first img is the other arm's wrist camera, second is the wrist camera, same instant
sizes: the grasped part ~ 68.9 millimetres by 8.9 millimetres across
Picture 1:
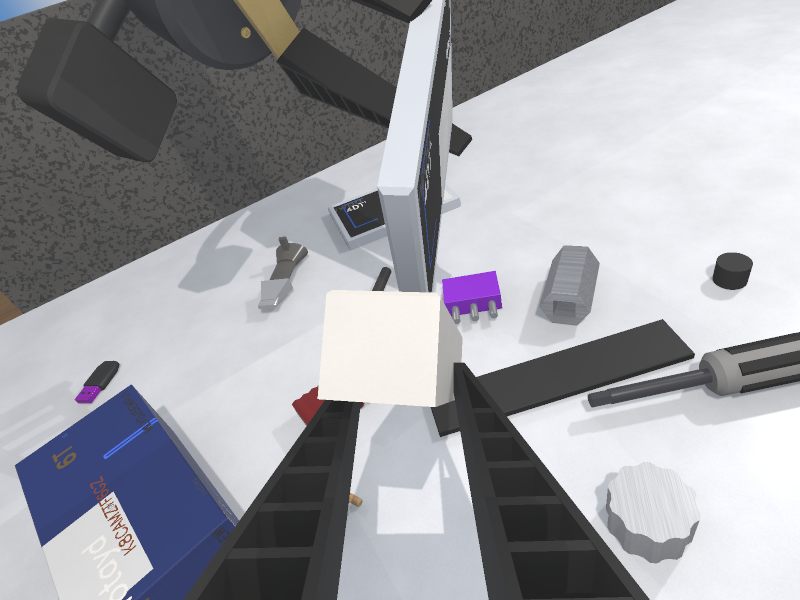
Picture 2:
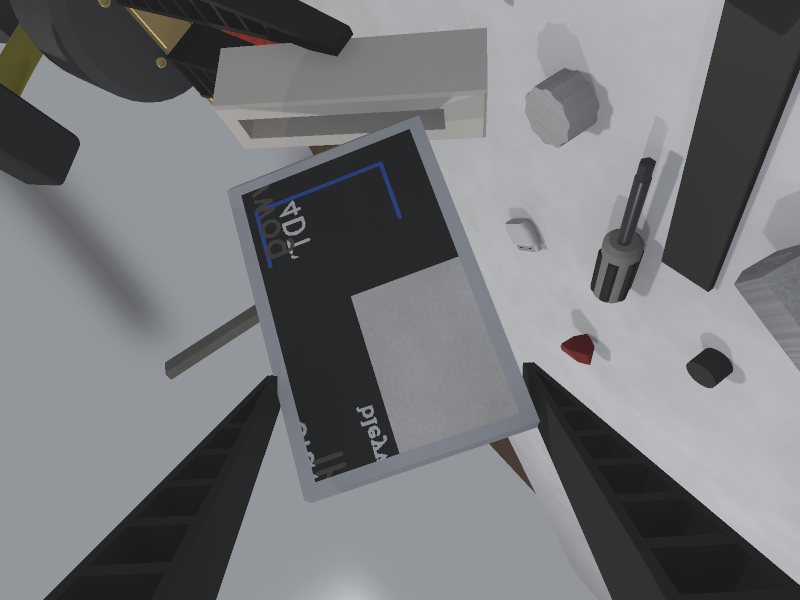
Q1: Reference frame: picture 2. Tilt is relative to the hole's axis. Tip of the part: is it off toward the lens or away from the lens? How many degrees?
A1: Away from the lens, 6°
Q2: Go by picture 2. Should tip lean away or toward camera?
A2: toward
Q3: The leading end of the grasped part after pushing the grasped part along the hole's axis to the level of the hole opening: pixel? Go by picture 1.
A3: [405, 313]
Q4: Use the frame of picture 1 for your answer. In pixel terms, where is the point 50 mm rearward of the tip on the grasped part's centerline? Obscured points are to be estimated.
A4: [425, 148]
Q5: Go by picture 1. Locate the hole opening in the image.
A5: [410, 316]
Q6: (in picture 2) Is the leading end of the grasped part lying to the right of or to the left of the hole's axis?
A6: left
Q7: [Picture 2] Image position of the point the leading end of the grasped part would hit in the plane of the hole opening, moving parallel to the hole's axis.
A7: [327, 124]
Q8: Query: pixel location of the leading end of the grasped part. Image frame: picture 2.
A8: [324, 156]
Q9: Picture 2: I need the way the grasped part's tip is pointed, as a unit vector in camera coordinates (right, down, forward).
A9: [-0.31, -0.91, 0.28]
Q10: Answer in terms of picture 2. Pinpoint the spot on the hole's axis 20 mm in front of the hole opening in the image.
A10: [337, 176]
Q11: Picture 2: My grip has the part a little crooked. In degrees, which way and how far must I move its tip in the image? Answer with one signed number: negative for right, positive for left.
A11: -19°
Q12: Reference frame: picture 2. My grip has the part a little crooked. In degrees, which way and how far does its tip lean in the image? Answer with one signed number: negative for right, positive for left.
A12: 19°
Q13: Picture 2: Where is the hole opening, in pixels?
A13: [341, 124]
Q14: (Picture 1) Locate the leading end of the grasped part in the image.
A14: [407, 271]
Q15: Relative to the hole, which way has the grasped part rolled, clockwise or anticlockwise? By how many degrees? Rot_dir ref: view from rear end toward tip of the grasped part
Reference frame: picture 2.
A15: anticlockwise, 2°
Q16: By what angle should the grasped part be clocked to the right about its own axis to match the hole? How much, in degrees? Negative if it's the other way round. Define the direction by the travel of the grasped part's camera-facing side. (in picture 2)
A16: +2
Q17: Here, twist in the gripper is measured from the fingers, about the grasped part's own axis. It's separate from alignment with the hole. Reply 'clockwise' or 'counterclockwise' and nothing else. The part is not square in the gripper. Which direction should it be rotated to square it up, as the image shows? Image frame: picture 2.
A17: clockwise
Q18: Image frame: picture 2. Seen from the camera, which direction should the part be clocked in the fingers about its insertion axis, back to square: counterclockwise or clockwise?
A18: clockwise
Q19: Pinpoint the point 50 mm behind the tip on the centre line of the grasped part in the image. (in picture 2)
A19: [366, 289]
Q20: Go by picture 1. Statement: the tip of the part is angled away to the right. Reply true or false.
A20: false
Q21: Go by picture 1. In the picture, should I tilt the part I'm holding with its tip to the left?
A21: No
